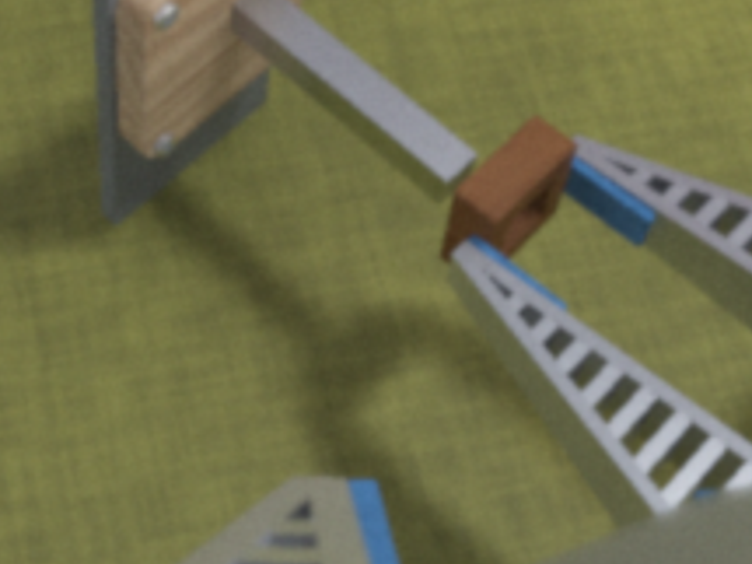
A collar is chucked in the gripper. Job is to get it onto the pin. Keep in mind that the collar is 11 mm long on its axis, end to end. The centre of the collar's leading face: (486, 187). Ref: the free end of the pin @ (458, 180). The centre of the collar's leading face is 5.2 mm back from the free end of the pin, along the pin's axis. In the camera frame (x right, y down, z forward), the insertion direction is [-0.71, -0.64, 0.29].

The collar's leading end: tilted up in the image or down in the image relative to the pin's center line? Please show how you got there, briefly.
Leading end at (486, 187)
10 mm back along its center line: (524, 215)
If it were straight, that would be at (523, 217)
The difference has a component of 2.1 px up in the image
At about 4.89 px/mm, that's 2.1 / 4.89 = 0.4 mm
Its rear end leans asin(0.4 / 10) = 2° that way, so its leading end points down in the image
=> Down

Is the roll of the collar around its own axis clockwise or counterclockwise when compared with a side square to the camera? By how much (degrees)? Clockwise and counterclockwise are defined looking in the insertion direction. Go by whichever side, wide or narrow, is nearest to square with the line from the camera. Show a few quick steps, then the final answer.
Across its leading end, its midline runs from (445, 226) to (526, 148)
Square to the camera, that would run from (447, 238) to (526, 135)
So it's rolled about 31° clockwise
=> 31 degrees clockwise

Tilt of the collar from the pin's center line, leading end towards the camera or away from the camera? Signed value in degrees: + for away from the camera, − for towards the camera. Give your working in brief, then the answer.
If it were straight, the collar would be seen about 78° from end-on
It's seen about 75° from end-on
Its rear end leans 78 - 75 = 3° towards the camera, so its leading end points away from the camera
=> 3
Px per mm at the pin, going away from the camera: 1.1
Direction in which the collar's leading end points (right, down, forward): [-0.72, -0.60, 0.34]
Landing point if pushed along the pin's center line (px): (467, 171)
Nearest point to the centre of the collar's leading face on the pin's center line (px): (477, 195)
